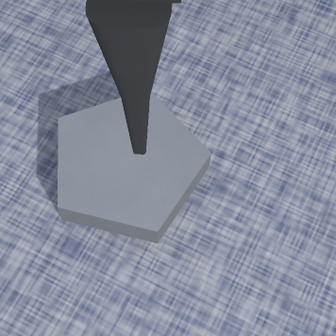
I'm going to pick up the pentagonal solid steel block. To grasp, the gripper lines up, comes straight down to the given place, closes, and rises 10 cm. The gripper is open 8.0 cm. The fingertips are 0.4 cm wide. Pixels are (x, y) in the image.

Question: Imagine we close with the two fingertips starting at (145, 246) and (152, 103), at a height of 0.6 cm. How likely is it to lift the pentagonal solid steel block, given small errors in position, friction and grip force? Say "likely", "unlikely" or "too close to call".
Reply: unlikely
